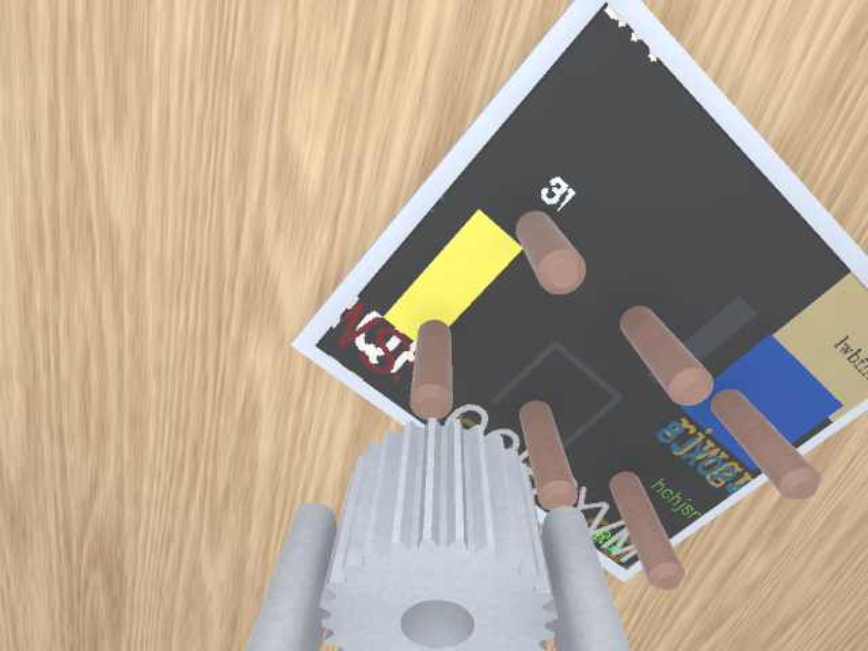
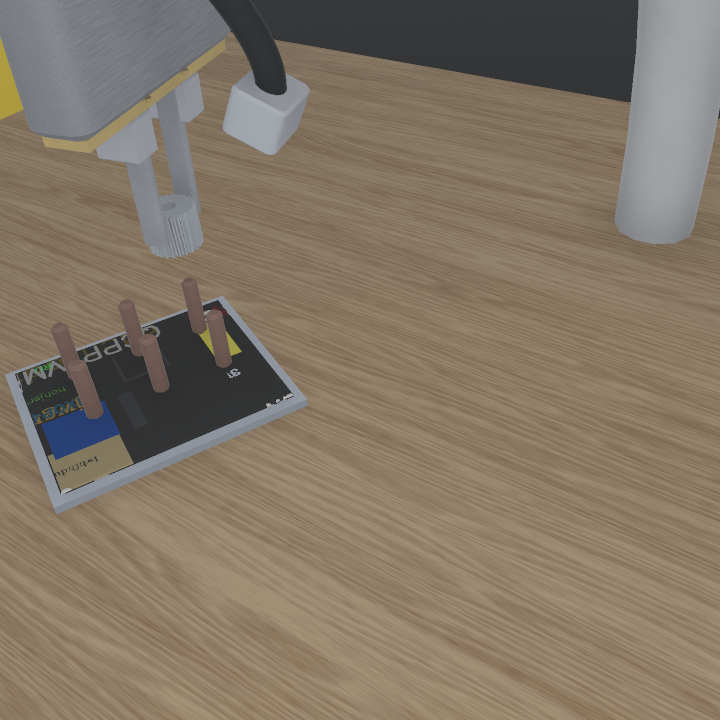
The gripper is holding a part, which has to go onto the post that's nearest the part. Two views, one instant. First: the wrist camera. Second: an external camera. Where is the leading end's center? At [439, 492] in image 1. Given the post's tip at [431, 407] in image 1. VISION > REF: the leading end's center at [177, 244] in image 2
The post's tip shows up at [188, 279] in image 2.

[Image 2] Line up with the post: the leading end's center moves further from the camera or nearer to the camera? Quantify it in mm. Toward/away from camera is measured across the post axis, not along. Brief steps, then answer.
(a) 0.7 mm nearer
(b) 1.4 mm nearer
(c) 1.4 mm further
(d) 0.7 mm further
Image 2: leading end at [177, 244], post at [188, 279]
Image 1: leading end at [439, 492], post at [431, 407]
Let g be the gap along the axis, d the offset away from image 2's camera, and s the offset to the right in image 2
s ≈ -1.4 mm
In image 2 it looks 19.8 mm out along the axis: 0.84 g + 0.54 d = 19.8
In image 1 it looks 2.0 mm across the axis (right is positive): -0.79 d - 0.62 s = 2.0
Solving: g = 24.5 mm, d = -1.4 mm
So: c
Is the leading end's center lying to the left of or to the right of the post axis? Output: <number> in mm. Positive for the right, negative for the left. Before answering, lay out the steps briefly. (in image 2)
Leading end at [177, 244], post at [188, 279]
Gap along the axis ≈ 24.4 mm
Pushed straight on, it lands at [186, 281]
Its miss has a component of 2.5 px to the left
Scale that way ≈ 1.83 px/mm
Offset = 2.5 / 1.83 = 1.4 mm
So: -1.4
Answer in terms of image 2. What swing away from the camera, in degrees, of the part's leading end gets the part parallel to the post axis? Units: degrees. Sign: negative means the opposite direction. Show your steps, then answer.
Leading end at [177, 244]
20 mm back along its center line: [168, 210]
If it were straight, that would be at [169, 211]
The difference has a component of 0.4 px further from the camera
At about 0.92 px/mm, that's 0.4 / 0.92 = 0.4 mm
Its rear end leans asin(0.4 / 20) = 1° that way, so its leading end points nearer to the camera
So: +1
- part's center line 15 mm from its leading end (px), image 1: [438, 572]
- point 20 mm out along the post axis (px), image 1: [428, 472]
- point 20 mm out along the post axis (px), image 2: [181, 249]
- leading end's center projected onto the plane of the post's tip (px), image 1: [440, 408]
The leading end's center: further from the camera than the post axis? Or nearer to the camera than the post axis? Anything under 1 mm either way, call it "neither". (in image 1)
neither
